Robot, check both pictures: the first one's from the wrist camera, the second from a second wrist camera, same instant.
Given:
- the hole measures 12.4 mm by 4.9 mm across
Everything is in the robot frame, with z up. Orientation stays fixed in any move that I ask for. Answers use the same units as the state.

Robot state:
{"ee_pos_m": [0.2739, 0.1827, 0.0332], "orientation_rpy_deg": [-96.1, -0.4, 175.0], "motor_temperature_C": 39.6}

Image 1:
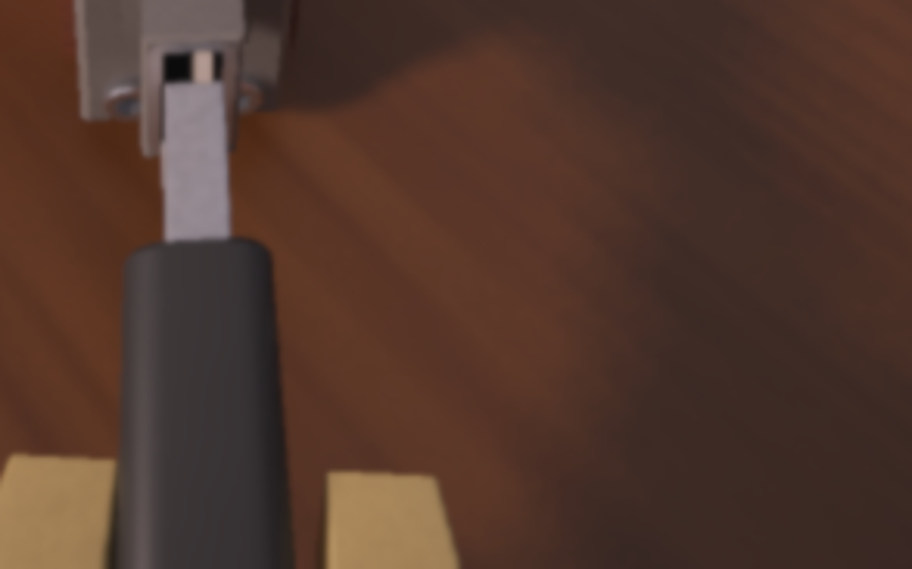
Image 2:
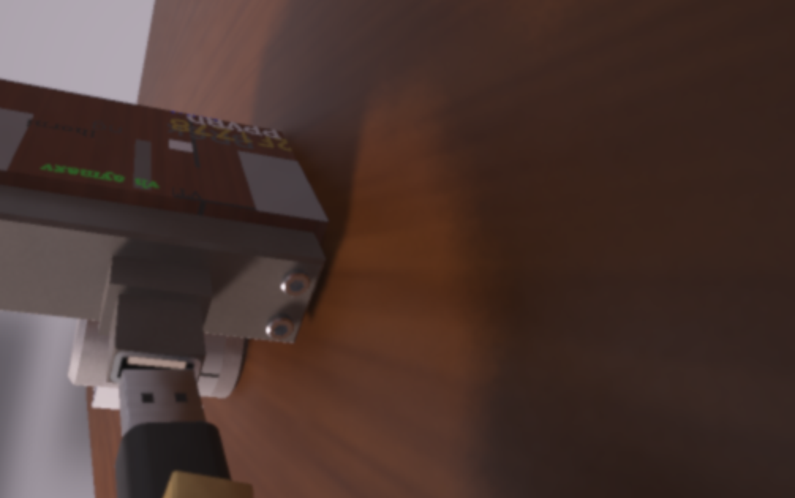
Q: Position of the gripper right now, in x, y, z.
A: [0.2739, 0.1827, 0.0332]

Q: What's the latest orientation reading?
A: [-96.1, -0.4, 175.0]

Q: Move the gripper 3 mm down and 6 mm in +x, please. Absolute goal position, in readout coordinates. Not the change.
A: [0.2799, 0.1827, 0.0302]
